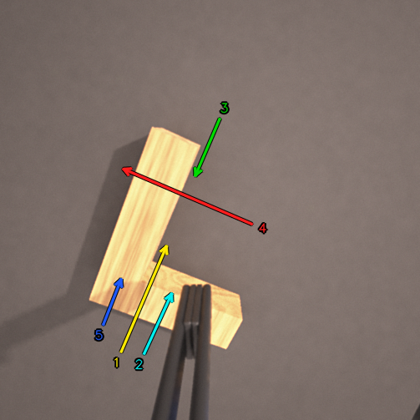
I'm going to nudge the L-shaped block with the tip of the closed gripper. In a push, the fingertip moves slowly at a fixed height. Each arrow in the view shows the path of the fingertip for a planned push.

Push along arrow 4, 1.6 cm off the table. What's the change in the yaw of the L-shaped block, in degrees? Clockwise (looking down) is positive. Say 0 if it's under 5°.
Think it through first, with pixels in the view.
The push goes from (251, 224) to (123, 169).
In the view, it goes mostly left.
The center of mass is at (162, 255). Projected to the push's height, it's at (160, 259).
The push's line passes above the center of mass.
Pushing left, above the center of mass, turns it counterclockwise.
Answer: -30
